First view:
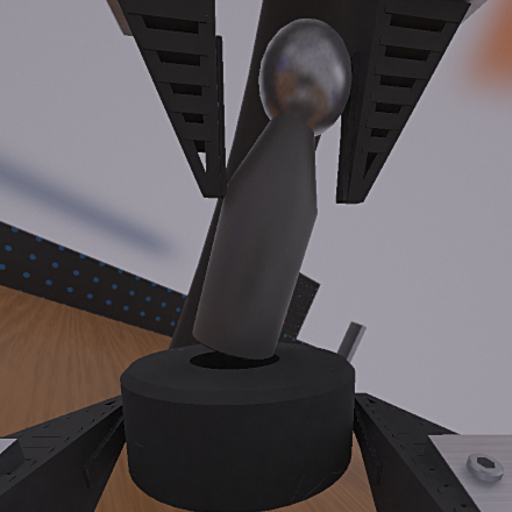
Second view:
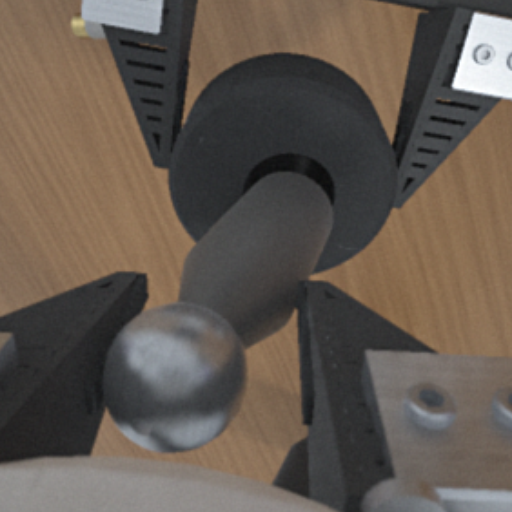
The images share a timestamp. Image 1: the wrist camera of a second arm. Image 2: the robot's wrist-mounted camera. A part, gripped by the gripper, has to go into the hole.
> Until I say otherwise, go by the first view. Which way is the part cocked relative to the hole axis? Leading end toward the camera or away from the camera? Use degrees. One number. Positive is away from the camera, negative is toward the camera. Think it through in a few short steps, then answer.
If it were straight, the part would be seen about 80° from end-on
It's seen about 73° from end-on
Its back end leans 80 - 73 = 7° toward the camera, so its leading end points away from the camera
Answer: +7
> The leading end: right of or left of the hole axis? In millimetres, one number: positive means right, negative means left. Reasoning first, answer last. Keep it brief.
Leading end at (233, 343), hole at (235, 358)
Gap along the axis ≈ 3.4 mm
Pushed straight in, it lands at (234, 355)
Its miss has a component of 1.1 px left
Scale that way ≈ 3.86 px/mm
Offset = 1.1 / 3.86 = 0.3 mm
Answer: -0.3
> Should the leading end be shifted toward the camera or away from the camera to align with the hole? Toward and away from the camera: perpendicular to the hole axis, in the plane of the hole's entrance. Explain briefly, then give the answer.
The first view: leading end at (233, 343), hole at (235, 358)
The second view: leading end at (289, 213), hole at (288, 195)
Let g be the gap along the axis, d the offset away from the first view's camera, and s the offset to the right in the first view
s ≈ -0.3 mm
In the first view it looks 4.0 mm out along the axis: 0.98 g + 0.21 d = 4.0
In the second view it looks 4.6 mm out along the axis: 0.49 g + 0.87 d - 0.08 s = 4.6
Solving: g = 3.4 mm, d = 3.4 mm
Answer: Toward
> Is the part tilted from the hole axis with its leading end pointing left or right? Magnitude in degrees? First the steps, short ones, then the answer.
Leading end at (233, 343)
50 mm back along its center line: (290, 136)
If it were straight, that would be at (228, 134)
The difference has a component of 60.0 px right
At about 4.37 px/mm, that's 60.0 / 4.37 = 13.7 mm
Its back end leans asin(13.7 / 50) = 16° that way, so its leading end points left
Answer: 16 degrees left
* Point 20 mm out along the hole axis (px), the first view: (233, 278)
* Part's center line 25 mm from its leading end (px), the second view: (257, 259)
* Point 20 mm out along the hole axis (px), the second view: (289, 241)
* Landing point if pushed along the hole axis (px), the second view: (289, 206)
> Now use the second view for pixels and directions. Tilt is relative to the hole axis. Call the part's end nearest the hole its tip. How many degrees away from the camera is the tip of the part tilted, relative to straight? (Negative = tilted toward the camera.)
10°
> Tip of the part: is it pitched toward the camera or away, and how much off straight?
Away, 10°
